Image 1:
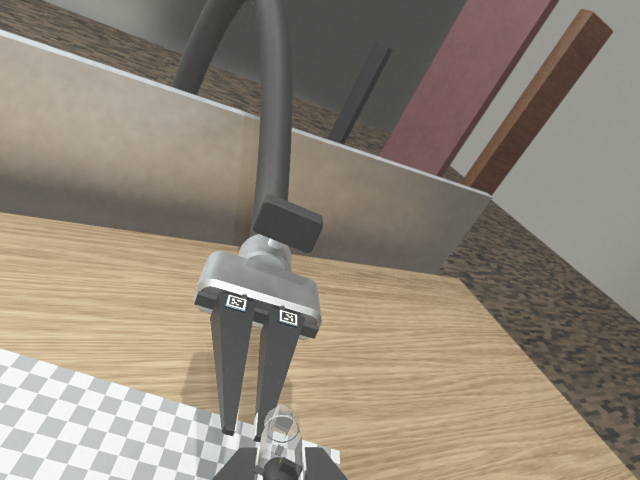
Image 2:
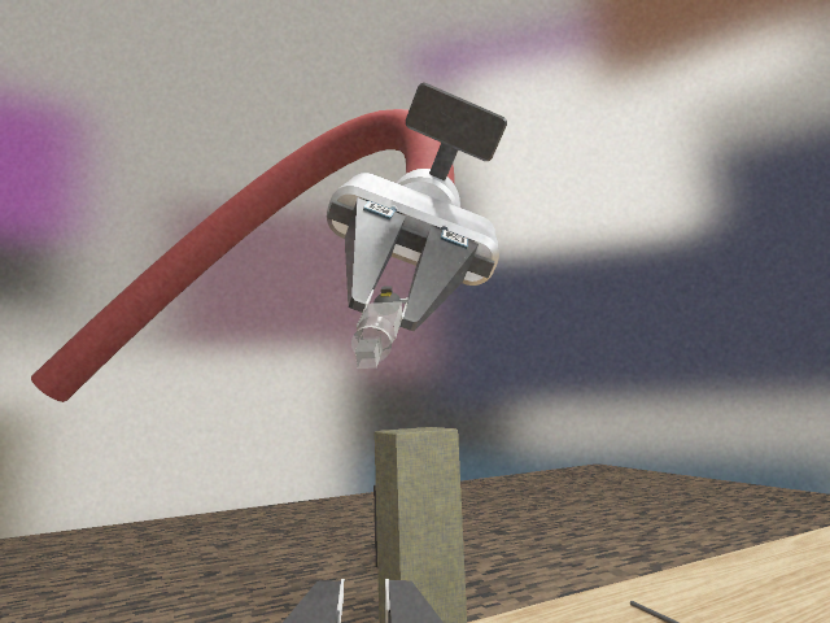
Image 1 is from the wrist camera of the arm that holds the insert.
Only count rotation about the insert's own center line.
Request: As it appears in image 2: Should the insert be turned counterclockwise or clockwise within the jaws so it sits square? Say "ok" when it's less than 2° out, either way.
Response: clockwise

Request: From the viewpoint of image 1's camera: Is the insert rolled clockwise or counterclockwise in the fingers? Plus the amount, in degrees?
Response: clockwise, 25.4°

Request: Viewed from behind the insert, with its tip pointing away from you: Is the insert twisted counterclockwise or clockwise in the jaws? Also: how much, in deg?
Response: clockwise, 25.4°
